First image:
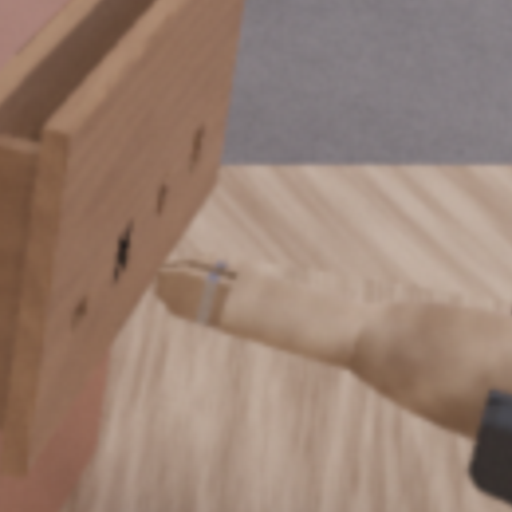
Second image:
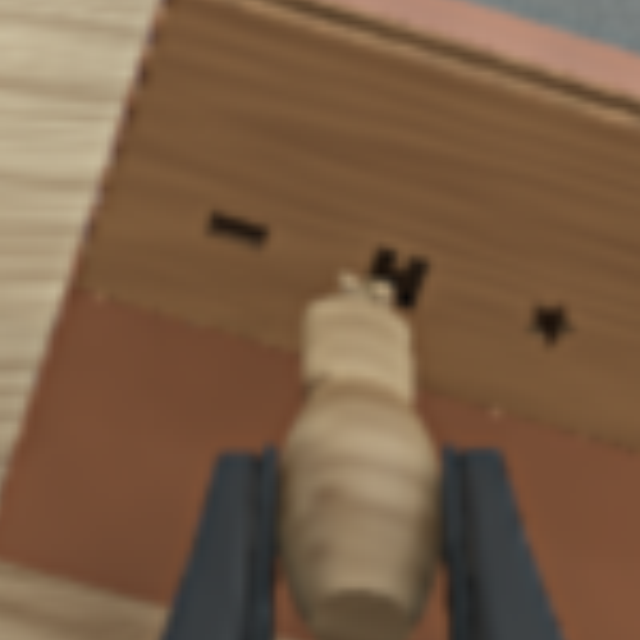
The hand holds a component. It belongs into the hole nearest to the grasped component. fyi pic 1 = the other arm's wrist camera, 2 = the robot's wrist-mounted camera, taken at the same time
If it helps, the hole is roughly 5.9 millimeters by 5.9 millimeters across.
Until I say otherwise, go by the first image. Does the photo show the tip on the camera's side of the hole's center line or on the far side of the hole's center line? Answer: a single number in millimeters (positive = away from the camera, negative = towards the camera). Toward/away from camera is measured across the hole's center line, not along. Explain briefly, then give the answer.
The first image: tip at (159, 277), hole at (122, 252)
The second image: tip at (357, 287), hole at (395, 278)
Let g be the gap along the axis, d the offset away from the first image's camera, and s the offset downward in the first image
s ≈ 1.8 mm
In the first image it looks 4.3 mm out along the axis: 0.98 g + 0.18 d = 4.3
In the second image it looks -4.1 mm across the axis (right is positive): 0.66 d - 0.75 s = -4.1
Solving: g = 5.2 mm, d = -4.2 mm
Answer: -4.2

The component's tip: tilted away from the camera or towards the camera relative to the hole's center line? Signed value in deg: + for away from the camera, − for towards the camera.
-2
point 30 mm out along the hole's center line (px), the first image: (398, 312)
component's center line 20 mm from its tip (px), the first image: (342, 332)
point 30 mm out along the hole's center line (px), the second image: (412, 417)
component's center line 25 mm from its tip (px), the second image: (358, 423)
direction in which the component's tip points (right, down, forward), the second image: [0.00, -0.30, 0.95]
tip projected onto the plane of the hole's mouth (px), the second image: (355, 266)
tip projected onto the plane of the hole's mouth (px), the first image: (112, 267)
